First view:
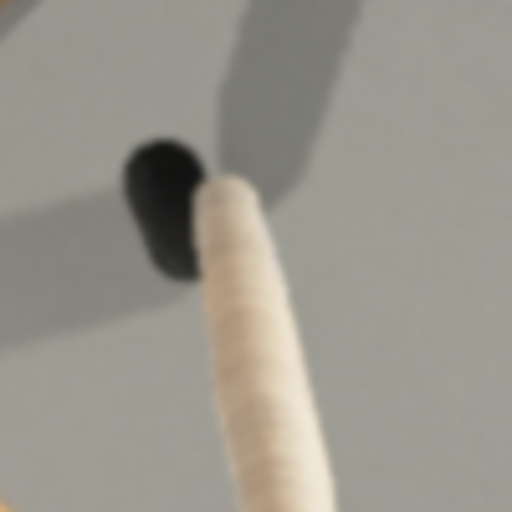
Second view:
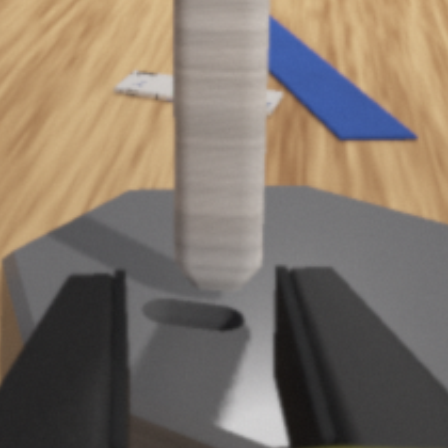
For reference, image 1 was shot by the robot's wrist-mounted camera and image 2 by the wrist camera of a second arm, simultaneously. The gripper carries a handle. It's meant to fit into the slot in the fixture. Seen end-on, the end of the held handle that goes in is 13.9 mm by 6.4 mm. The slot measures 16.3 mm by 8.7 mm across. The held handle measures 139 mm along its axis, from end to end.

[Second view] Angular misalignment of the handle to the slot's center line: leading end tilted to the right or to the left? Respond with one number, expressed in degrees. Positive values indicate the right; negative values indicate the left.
4
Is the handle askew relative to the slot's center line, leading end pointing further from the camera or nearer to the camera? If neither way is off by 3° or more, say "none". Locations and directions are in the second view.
none
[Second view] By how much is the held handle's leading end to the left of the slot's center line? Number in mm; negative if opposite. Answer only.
-3
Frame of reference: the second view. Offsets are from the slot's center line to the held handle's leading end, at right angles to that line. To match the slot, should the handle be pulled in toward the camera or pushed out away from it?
Pulled in
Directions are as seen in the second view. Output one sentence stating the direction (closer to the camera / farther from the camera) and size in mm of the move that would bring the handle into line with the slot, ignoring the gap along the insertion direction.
Move it 5 mm closer to the camera.
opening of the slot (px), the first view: x=176, y=211
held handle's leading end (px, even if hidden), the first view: x=235, y=230
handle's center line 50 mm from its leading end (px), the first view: x=267, y=409
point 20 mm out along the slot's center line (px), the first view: x=186, y=286
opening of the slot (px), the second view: x=193, y=314
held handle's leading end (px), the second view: x=217, y=284
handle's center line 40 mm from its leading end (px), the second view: x=220, y=34
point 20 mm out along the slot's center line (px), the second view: x=203, y=195
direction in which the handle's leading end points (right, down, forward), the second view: [0.01, 0.91, 0.42]
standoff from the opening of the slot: 3 mm
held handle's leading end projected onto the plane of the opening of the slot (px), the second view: x=215, y=301
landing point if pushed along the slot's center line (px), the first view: x=233, y=219
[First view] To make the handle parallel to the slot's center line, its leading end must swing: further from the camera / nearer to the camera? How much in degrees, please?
nearer, 5°
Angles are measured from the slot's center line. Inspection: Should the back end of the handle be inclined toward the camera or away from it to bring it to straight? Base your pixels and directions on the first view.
The back end should be inclined 5° away from the camera.
